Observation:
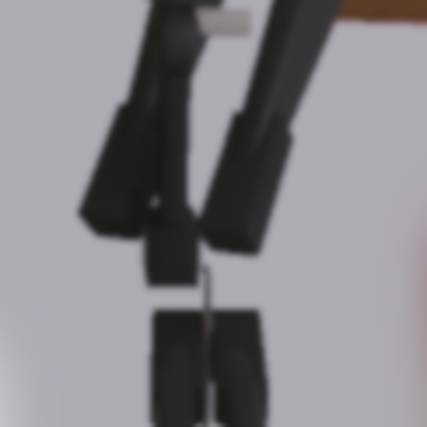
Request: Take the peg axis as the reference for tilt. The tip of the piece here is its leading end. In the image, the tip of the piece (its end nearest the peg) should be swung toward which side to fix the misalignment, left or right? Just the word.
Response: right

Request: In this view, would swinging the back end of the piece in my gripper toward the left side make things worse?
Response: No

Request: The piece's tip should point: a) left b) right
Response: b

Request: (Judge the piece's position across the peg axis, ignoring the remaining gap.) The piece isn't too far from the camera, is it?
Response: No, it isn't.

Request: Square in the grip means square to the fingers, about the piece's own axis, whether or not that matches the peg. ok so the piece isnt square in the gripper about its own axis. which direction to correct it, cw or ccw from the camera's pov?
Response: cw

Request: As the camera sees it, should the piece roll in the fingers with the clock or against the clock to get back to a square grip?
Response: with the clock

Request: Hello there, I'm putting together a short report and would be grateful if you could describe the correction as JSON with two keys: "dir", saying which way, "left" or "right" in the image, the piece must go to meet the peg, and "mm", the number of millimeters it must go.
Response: {"dir": "right", "mm": 6.4}

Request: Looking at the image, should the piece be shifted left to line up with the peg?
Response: No
